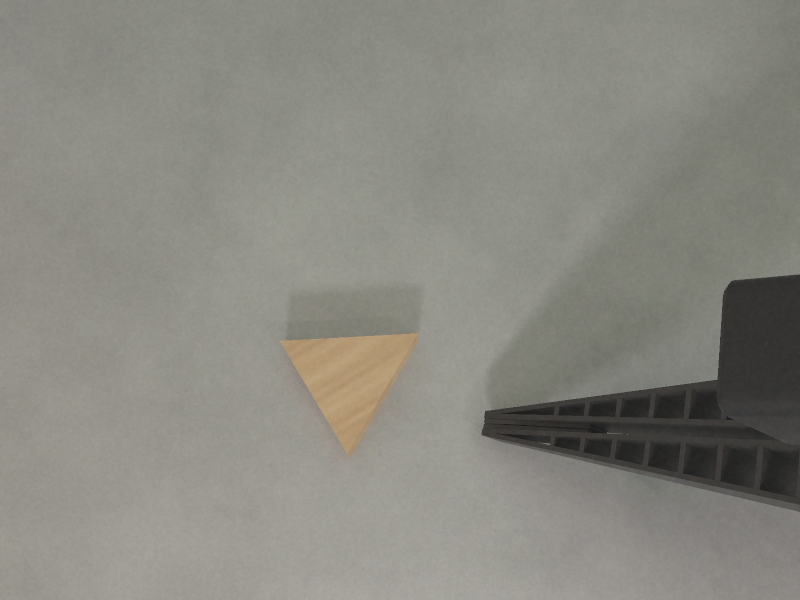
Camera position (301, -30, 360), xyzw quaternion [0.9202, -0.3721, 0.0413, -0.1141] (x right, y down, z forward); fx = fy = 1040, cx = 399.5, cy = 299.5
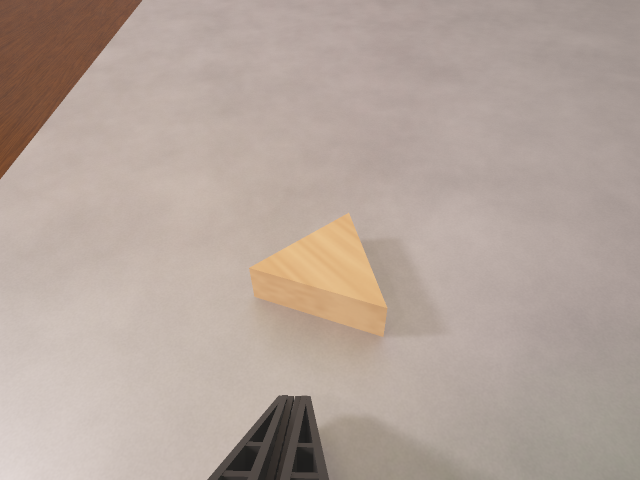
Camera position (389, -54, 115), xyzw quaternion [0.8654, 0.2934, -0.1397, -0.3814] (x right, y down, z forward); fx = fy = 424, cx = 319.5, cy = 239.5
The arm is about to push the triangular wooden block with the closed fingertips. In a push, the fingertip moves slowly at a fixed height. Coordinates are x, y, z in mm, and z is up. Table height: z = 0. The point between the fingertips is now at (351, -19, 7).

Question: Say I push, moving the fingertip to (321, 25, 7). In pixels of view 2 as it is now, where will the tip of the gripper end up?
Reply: (310, 268)

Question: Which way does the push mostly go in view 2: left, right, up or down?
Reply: up

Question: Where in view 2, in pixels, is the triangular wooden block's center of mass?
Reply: (327, 274)

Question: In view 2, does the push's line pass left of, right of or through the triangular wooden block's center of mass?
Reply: Left of it

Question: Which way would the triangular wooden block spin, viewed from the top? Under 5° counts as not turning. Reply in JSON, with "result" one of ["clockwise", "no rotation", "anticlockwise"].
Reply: {"result": "clockwise"}
